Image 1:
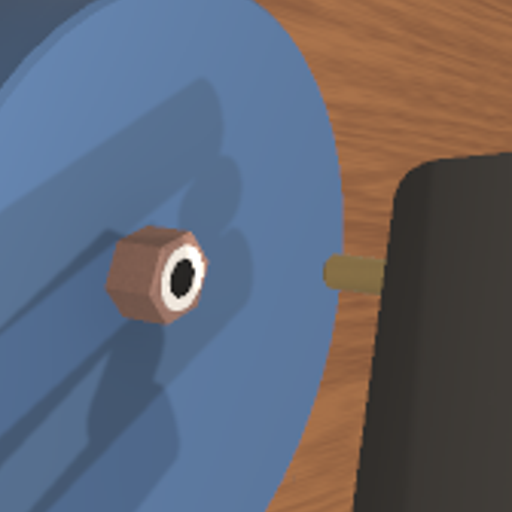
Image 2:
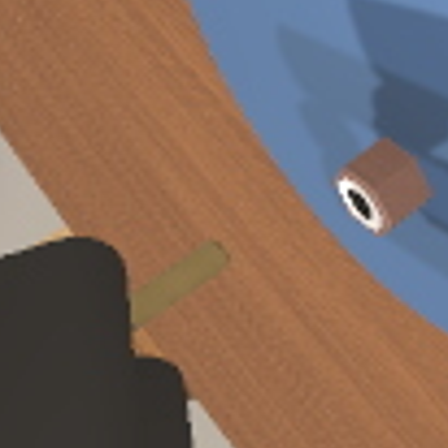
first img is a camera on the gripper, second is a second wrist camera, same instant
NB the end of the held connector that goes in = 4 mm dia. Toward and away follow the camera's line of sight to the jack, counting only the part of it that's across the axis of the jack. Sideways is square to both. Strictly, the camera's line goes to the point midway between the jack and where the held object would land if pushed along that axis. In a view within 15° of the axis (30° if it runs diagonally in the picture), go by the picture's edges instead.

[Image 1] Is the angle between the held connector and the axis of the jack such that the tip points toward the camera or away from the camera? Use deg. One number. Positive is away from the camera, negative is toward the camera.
1

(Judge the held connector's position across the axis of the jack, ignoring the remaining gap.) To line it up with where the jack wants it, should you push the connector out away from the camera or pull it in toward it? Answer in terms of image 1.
Pull in

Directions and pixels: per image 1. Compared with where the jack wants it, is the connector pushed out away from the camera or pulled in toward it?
Pushed out

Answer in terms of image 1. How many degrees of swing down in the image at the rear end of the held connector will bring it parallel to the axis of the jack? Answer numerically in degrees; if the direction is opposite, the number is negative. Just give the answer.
1
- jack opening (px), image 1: (182, 278)
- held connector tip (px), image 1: (329, 270)
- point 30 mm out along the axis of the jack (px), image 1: (408, 313)
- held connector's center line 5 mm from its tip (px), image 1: (366, 275)
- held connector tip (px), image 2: (222, 250)
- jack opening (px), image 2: (360, 204)
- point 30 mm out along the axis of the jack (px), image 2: (153, 351)
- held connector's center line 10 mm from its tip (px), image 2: (154, 298)
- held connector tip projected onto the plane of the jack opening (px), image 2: (325, 176)
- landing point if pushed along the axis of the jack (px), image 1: (218, 254)

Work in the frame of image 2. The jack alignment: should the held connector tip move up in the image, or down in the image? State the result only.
down

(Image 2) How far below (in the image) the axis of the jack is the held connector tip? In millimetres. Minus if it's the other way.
-5.4
